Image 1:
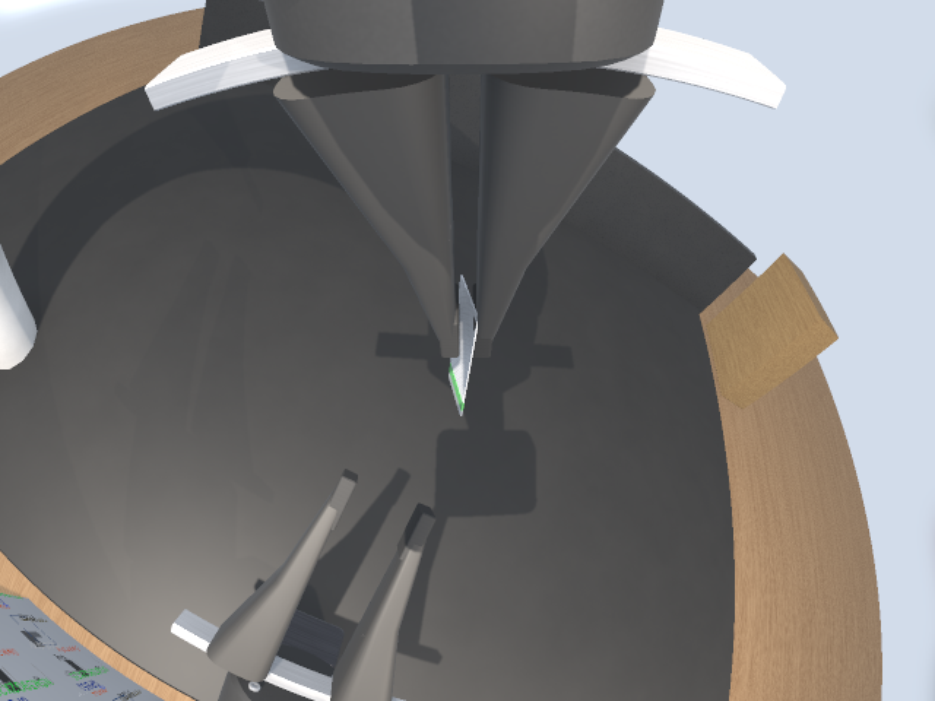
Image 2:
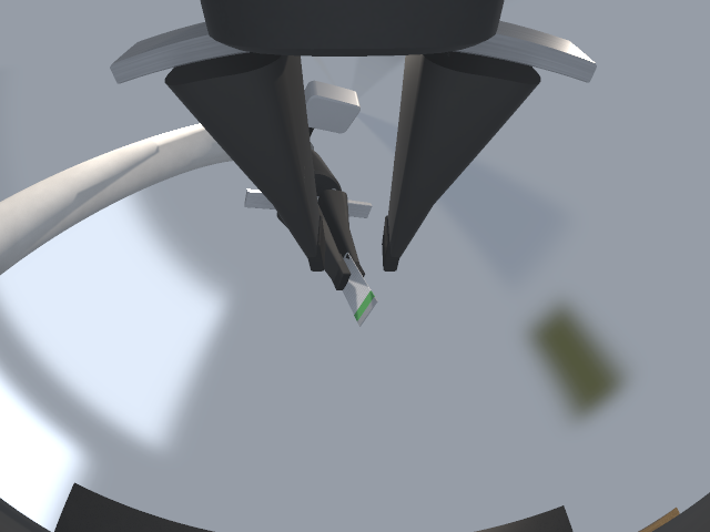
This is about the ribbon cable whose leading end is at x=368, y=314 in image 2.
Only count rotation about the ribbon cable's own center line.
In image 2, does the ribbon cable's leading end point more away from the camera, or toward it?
Toward
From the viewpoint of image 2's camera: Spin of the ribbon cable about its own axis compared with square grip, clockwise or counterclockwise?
Clockwise
